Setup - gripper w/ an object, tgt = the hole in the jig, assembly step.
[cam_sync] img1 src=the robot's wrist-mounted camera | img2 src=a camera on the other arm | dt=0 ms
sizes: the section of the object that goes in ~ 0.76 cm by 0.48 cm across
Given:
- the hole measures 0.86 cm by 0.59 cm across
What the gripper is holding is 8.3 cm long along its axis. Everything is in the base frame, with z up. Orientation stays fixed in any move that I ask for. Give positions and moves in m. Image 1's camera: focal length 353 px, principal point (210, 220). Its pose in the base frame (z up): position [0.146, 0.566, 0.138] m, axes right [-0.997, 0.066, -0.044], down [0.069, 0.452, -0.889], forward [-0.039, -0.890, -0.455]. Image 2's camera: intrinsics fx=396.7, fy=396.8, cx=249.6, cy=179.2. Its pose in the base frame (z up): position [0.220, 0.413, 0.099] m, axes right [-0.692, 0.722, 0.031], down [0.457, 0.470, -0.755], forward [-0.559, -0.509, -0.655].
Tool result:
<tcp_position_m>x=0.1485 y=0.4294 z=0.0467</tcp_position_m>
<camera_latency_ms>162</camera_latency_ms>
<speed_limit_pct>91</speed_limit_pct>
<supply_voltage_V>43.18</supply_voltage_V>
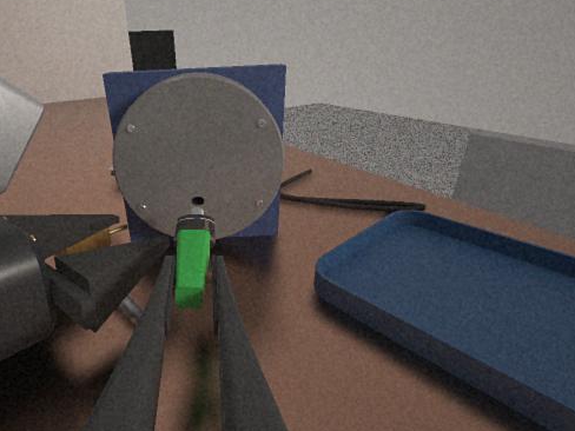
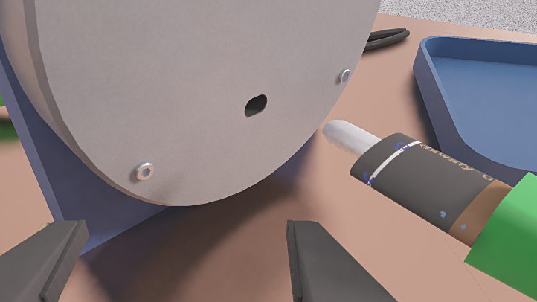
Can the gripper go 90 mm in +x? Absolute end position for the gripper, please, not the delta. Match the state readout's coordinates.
x=0.2385 y=0.4294 z=0.0467
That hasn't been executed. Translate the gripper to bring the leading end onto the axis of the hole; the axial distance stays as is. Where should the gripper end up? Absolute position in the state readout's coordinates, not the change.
x=0.1489 y=0.4294 z=0.0412
